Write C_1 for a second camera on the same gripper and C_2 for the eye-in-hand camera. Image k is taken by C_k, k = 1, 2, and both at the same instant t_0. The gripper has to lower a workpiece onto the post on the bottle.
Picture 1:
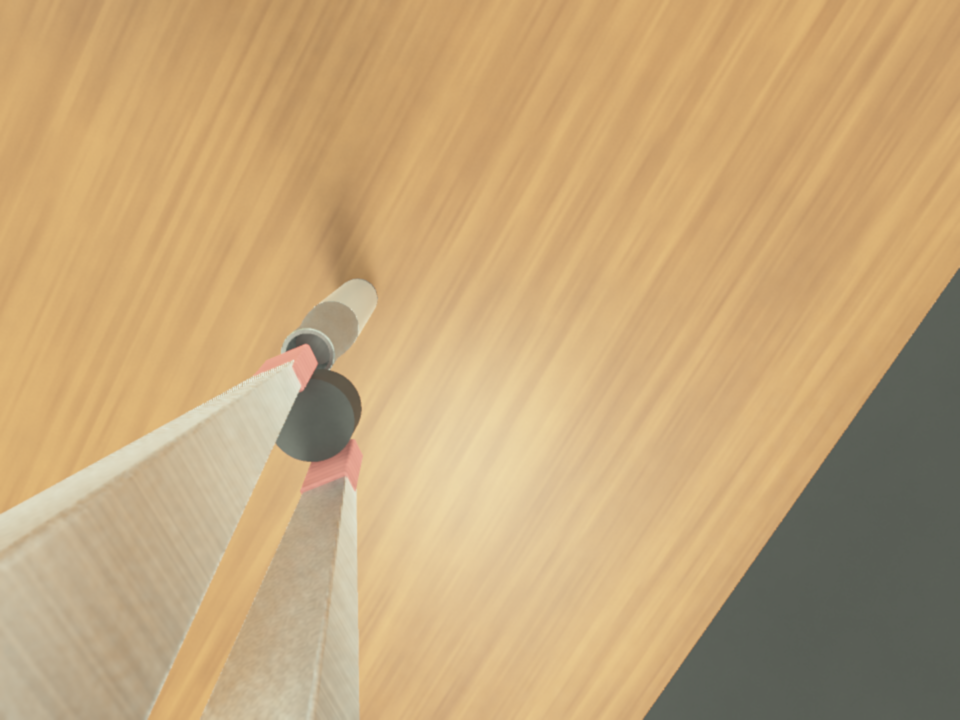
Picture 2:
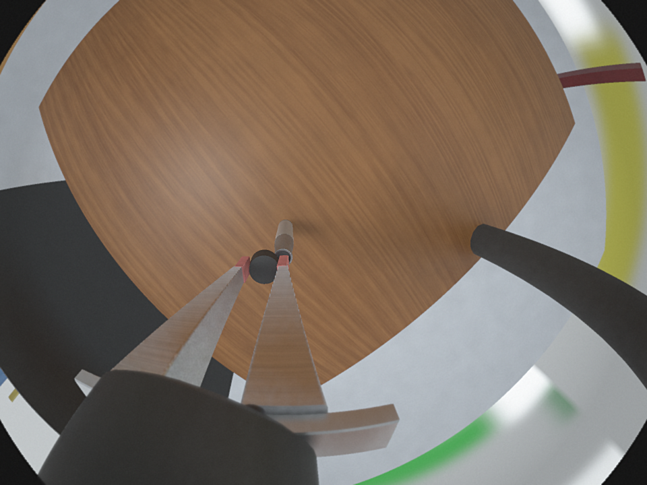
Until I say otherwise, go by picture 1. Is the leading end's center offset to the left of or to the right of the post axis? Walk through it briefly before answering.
Leading end at (322, 407), post at (307, 354)
Gap along the axis ≈ 9.5 mm
Pushed straight on, it lands at (328, 397)
Its miss has a component of 18.0 px to the right
Scale that way ≈ 3.6 px/mm
Offset = 18.0 / 3.6 = 5.0 mm
=> right
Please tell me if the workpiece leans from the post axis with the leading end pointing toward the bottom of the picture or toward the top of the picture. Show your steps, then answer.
Leading end at (322, 407)
10 mm back along its center line: (314, 416)
If it were straight, that would be at (315, 419)
The difference has a component of 2.6 px toward the top of the picture
At about 3.77 px/mm, that's 2.6 / 3.77 = 0.7 mm
Its tail end leans asin(0.7 / 10) = 4° that way, so its leading end points toward the bottom of the picture
=> down
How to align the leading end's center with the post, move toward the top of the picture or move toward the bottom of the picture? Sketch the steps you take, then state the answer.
Leading end at (322, 407), post at (307, 354)
Gap along the axis ≈ 9.5 mm
Pushed straight on, it lands at (328, 397)
Its miss has a component of 43.2 px toward the bottom of the picture
Scale that way ≈ 3.44 px/mm
Offset = 43.2 / 3.44 = 12.6 mm
=> up
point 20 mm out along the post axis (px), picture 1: (292, 372)
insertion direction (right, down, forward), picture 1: [-0.07, -0.21, 0.97]
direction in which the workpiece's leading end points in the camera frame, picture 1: [-0.05, -0.14, 0.99]
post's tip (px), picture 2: (283, 258)
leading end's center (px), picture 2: (264, 263)
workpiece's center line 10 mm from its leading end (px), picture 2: (264, 268)
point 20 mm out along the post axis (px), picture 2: (282, 267)
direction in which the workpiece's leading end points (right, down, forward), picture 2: [-0.22, -0.27, 0.94]
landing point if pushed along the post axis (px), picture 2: (265, 258)
